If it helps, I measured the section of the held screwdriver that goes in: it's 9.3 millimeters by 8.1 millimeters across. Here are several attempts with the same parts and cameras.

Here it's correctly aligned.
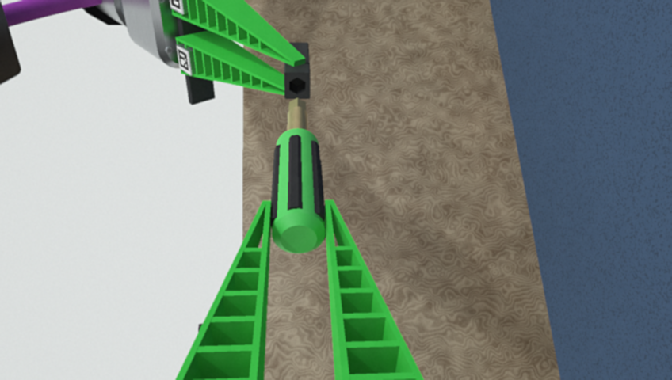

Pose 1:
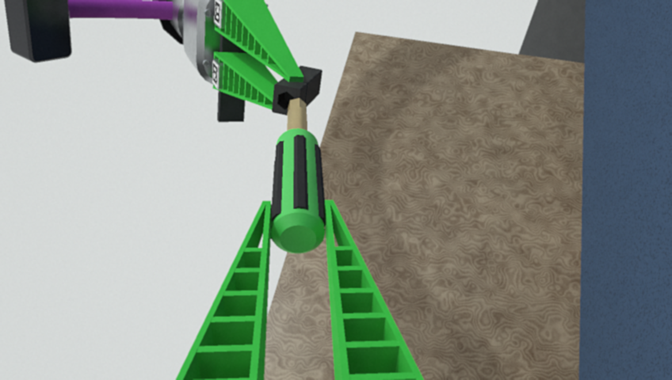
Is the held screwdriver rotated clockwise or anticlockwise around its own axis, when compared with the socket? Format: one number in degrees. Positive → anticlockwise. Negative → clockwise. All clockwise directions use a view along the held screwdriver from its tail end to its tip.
-9
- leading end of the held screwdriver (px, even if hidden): [297, 105]
